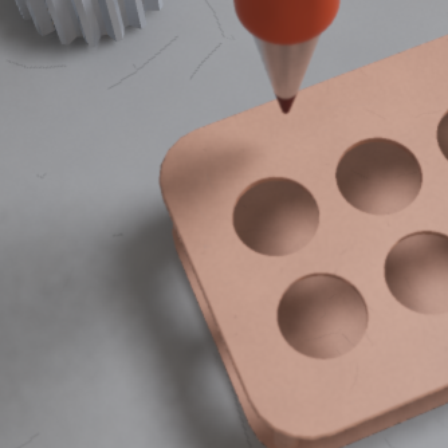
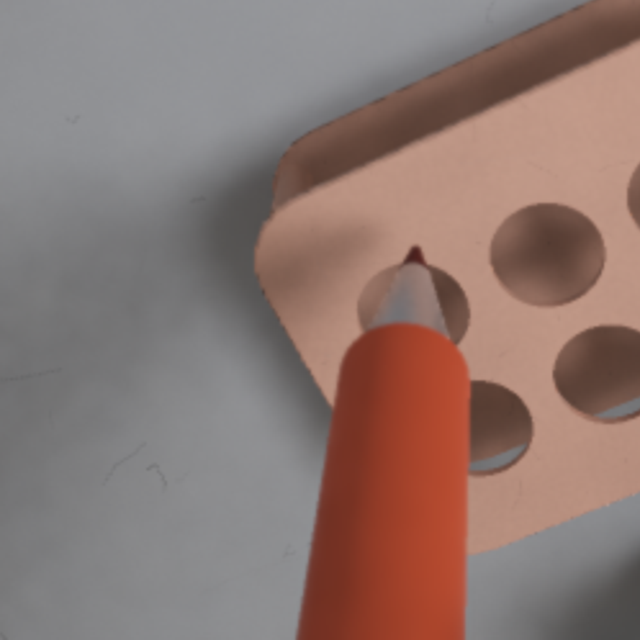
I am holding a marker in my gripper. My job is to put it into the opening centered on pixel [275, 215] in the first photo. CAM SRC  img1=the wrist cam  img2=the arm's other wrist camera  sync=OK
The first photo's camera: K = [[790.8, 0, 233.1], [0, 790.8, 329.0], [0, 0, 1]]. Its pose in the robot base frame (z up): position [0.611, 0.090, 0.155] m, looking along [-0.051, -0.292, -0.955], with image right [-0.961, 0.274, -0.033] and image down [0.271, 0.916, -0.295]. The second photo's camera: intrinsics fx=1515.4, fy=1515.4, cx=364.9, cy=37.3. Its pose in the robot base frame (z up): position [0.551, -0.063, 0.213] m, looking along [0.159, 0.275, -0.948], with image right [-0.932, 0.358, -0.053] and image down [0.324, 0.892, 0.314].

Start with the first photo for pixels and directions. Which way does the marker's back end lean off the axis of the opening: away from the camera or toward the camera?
Toward

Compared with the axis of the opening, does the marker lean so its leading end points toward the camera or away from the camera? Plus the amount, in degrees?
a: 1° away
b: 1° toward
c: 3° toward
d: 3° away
d

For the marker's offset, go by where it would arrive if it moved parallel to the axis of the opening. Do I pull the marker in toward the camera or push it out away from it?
Pull it in toward the camera, 15.0 mm.

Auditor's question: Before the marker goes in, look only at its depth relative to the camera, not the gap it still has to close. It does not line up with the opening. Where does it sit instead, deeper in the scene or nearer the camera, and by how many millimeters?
Deeper in the scene, 15.0 mm
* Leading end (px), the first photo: [285, 110]
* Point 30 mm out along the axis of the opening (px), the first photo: [279, 125]
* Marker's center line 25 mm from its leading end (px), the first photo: [286, 18]
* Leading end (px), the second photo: [415, 249]
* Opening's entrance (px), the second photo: [413, 313]
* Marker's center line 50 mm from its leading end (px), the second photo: [393, 498]
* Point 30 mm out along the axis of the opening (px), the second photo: [407, 435]
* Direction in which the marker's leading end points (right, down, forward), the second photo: [0.07, -0.36, 0.93]
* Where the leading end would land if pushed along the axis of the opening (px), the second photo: [417, 214]
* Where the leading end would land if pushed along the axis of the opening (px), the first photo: [284, 142]

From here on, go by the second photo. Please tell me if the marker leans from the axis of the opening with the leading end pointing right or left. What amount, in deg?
Right, 1°
